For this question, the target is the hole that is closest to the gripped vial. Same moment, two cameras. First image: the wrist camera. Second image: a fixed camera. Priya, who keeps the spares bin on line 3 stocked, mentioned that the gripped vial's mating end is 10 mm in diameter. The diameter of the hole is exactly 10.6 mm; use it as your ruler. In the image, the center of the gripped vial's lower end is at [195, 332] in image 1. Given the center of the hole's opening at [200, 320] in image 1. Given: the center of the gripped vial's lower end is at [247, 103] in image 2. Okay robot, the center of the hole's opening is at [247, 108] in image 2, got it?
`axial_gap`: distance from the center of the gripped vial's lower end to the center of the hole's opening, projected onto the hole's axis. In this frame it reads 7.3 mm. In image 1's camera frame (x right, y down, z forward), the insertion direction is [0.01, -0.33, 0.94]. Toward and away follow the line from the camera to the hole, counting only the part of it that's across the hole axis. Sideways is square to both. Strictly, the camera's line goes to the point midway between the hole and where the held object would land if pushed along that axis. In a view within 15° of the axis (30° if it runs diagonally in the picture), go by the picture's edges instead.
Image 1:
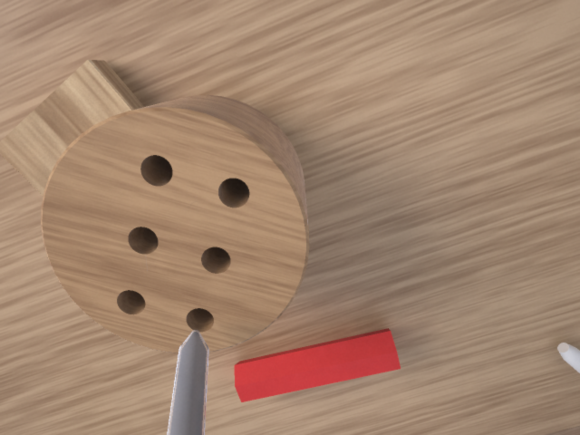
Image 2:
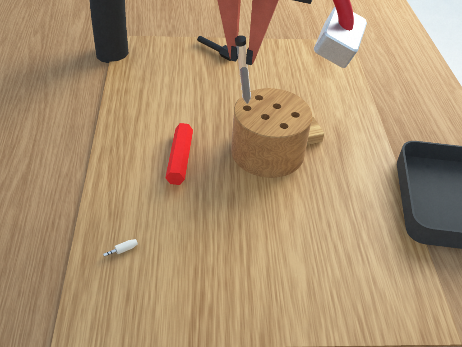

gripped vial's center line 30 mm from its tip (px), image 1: [188, 404]
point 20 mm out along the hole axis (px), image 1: [186, 356]
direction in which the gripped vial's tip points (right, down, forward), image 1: [-0.15, -0.43, 0.89]
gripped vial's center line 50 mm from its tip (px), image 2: [243, 71]
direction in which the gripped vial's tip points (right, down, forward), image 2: [0.11, 0.61, 0.78]
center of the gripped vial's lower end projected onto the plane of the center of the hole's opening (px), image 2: [247, 108]
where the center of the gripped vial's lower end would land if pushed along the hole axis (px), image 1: [200, 320]

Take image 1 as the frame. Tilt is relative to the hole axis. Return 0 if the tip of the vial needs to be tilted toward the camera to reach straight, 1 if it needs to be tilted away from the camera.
1

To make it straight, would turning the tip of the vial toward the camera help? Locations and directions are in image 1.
No

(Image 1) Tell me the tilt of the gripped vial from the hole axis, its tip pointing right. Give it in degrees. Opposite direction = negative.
-11

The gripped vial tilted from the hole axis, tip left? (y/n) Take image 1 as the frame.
yes

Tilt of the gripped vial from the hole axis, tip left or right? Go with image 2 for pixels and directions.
right
